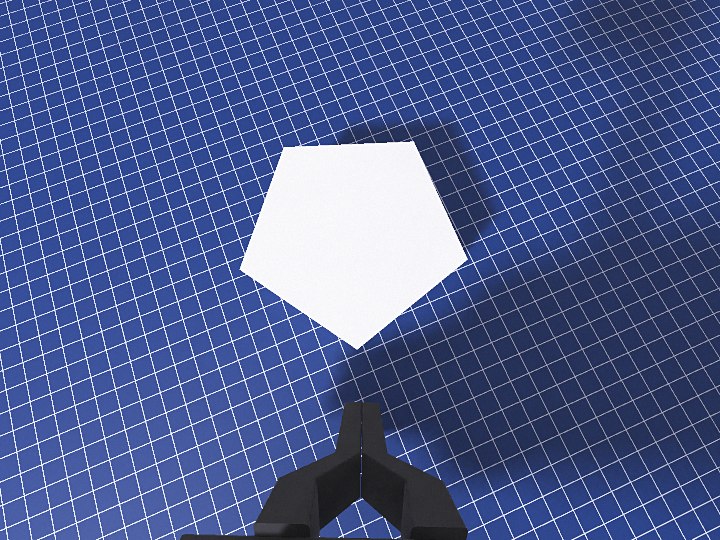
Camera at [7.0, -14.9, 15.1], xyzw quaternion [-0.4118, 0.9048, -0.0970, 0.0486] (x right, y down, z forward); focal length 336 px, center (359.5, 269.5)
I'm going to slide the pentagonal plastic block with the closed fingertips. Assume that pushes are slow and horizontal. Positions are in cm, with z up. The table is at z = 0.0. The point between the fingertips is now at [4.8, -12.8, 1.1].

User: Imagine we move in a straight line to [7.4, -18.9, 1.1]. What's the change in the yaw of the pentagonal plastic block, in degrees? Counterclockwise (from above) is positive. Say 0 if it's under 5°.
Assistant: 18

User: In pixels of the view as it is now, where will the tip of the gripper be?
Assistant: [428, 273]

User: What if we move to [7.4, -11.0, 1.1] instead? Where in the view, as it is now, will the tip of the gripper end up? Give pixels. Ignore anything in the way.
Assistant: [282, 404]
